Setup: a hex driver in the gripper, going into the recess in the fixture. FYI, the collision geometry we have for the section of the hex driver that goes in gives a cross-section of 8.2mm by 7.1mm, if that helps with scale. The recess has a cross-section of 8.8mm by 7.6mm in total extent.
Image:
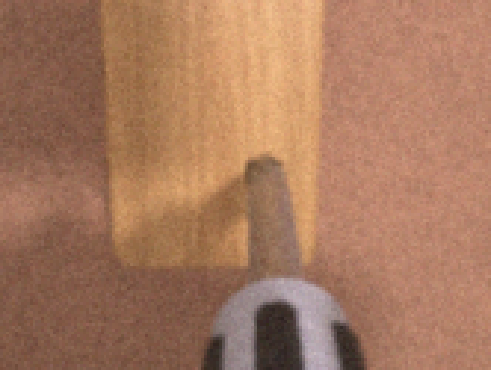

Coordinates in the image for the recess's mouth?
(264, 172)

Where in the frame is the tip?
(267, 178)

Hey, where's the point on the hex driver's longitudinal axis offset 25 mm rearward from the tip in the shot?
(271, 227)

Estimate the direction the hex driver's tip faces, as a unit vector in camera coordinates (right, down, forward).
[0.00, -0.29, 0.96]

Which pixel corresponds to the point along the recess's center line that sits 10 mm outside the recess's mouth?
(265, 190)

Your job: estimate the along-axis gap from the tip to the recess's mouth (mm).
1.2

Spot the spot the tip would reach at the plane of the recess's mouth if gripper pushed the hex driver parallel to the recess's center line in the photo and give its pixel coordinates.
(267, 176)

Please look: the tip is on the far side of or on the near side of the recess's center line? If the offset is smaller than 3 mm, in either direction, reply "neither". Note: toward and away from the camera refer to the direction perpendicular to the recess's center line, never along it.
neither

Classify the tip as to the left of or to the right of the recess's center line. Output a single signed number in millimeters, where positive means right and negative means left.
0.6
